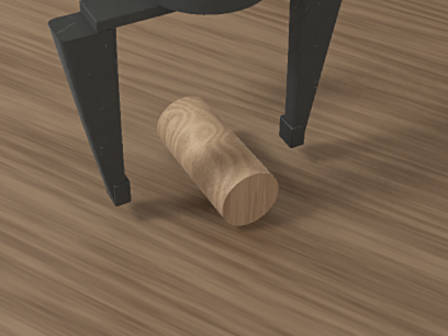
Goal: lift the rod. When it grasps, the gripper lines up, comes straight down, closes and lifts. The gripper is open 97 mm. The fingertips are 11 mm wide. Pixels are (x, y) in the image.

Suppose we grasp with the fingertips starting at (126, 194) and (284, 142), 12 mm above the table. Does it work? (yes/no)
yes
